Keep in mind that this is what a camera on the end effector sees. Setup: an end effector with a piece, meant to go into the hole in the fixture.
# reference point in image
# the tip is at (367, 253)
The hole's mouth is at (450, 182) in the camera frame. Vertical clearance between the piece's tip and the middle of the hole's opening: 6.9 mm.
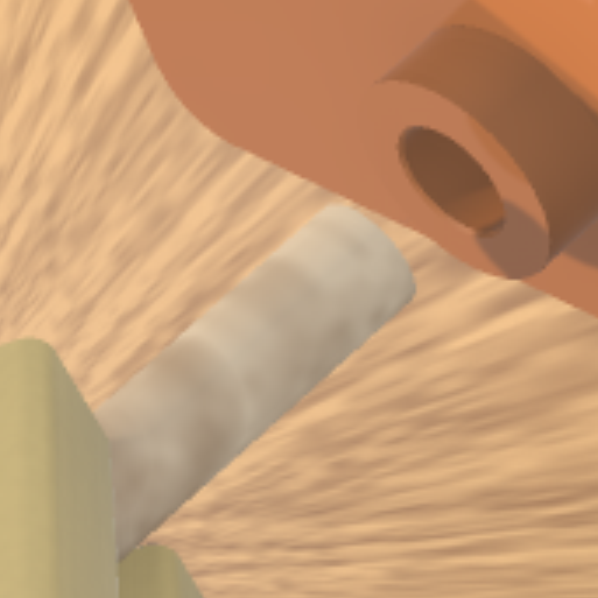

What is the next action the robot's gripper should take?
It's lined up and straight, so guide it straight in.

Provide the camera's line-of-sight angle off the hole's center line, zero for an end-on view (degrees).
64

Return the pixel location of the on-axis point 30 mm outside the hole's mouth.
(94, 499)

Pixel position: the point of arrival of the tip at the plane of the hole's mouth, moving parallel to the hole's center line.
(448, 181)
